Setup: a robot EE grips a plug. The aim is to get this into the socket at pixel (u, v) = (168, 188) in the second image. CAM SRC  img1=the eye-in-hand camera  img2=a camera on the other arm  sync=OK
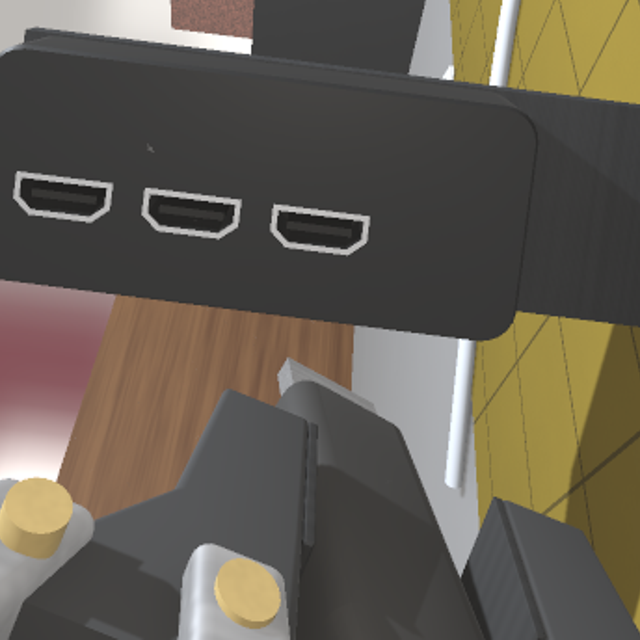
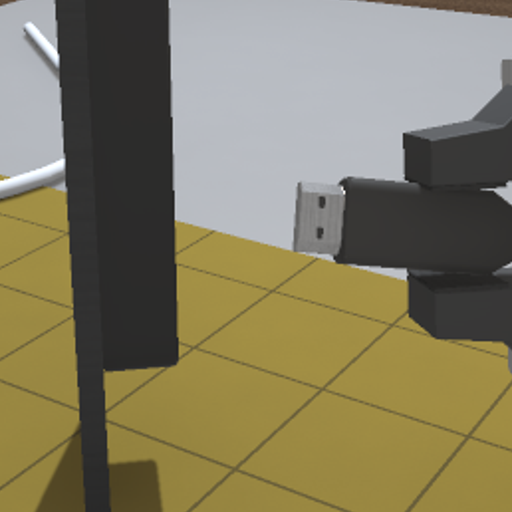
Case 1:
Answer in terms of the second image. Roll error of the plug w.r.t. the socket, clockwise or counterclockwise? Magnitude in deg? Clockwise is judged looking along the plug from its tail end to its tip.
Clockwise, 25°

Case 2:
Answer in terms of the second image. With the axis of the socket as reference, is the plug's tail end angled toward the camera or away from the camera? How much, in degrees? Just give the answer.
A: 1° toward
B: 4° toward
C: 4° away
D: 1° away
C

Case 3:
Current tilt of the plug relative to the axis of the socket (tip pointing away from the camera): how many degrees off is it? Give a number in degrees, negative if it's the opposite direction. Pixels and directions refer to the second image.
-4

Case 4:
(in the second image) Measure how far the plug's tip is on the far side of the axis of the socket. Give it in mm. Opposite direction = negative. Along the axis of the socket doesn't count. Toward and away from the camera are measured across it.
-11.2

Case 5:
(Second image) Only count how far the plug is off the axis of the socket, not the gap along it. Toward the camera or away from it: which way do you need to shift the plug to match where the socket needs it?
Away
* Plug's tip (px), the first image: (322, 393)
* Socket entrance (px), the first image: (319, 230)
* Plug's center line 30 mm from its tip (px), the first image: (369, 578)
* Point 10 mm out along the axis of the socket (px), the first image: (318, 254)
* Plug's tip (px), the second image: (297, 216)
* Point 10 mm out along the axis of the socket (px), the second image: (216, 185)
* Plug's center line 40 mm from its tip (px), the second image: (483, 232)
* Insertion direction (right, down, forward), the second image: [-0.98, 0.05, -0.17]
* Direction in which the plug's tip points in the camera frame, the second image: [-0.97, -0.10, -0.23]
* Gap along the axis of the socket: 24.6 mm
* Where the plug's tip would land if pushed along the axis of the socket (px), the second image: (174, 224)
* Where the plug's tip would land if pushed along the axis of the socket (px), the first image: (323, 309)

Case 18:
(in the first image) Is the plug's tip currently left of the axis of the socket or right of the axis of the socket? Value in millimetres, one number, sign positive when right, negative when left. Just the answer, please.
+1.1
